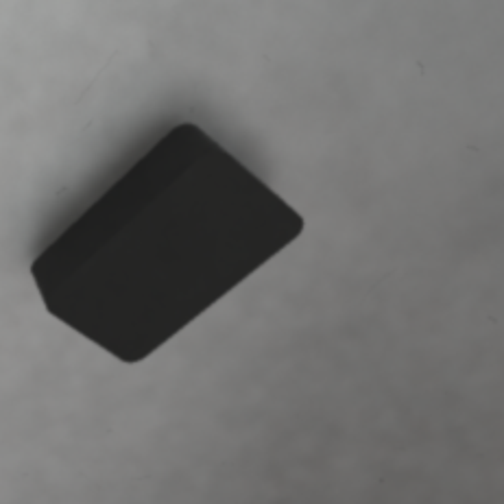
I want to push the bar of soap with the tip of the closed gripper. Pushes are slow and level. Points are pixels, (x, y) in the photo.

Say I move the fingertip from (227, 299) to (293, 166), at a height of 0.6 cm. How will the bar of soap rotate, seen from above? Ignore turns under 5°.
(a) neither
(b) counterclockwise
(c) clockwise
b
